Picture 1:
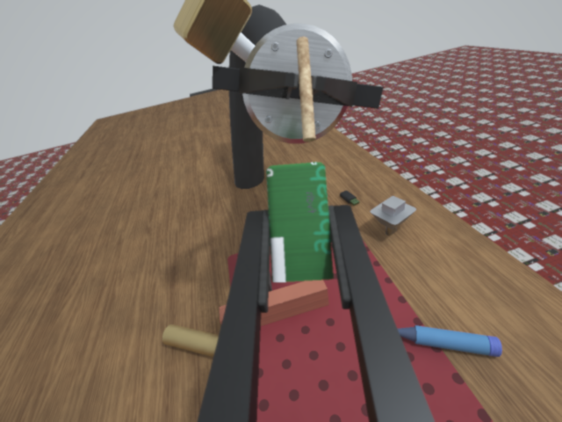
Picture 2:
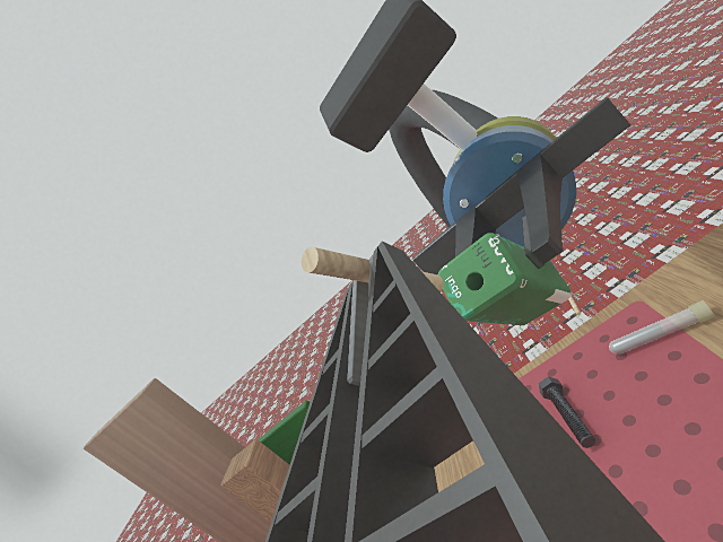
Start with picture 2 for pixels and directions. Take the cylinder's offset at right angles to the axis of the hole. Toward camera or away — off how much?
4.7 mm away from the camera.
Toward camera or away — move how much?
4.7 mm toward the camera.
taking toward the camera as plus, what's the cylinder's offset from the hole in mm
-4.7 mm
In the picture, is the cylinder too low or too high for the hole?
It's too low in the picture.
